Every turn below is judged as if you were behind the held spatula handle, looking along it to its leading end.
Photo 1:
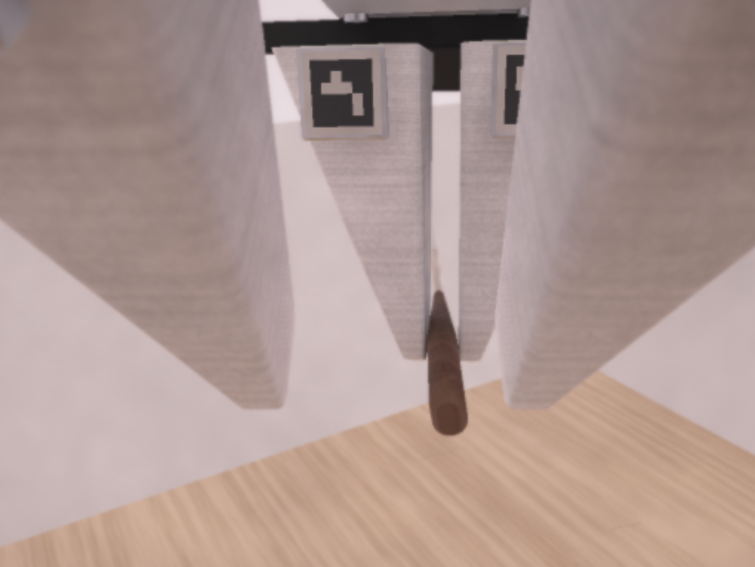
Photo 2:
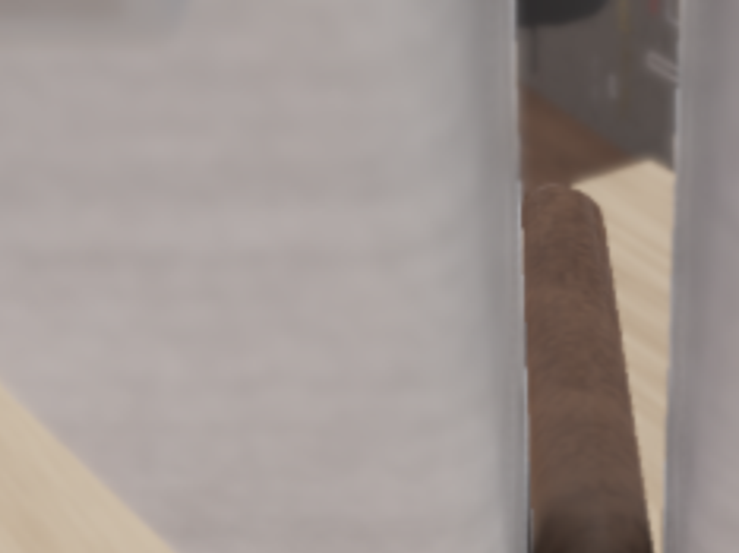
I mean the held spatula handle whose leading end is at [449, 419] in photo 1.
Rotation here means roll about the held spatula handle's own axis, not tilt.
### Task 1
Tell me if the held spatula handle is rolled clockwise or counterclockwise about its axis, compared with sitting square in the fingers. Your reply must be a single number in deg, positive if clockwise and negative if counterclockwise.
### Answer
9
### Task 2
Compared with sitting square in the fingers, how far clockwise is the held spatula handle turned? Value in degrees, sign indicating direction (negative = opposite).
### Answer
9
